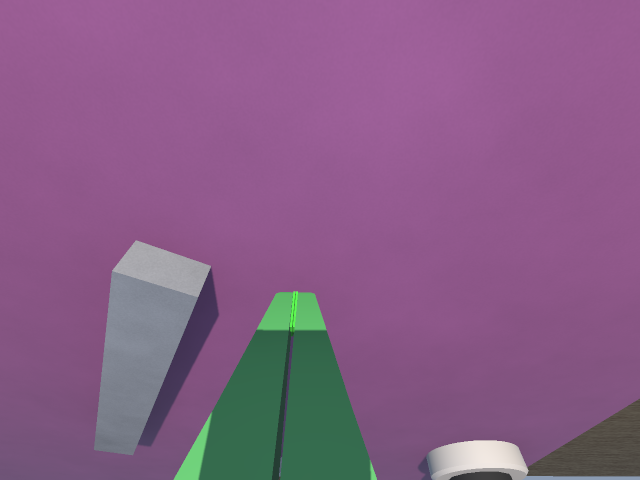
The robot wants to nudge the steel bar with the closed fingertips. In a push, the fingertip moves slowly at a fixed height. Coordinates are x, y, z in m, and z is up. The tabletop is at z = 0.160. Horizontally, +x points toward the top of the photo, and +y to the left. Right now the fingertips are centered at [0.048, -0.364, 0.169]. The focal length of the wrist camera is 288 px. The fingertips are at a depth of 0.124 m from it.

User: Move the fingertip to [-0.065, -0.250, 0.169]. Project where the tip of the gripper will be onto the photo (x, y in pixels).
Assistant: [138, 401]

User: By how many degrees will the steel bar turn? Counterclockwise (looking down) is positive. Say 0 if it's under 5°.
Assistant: 0
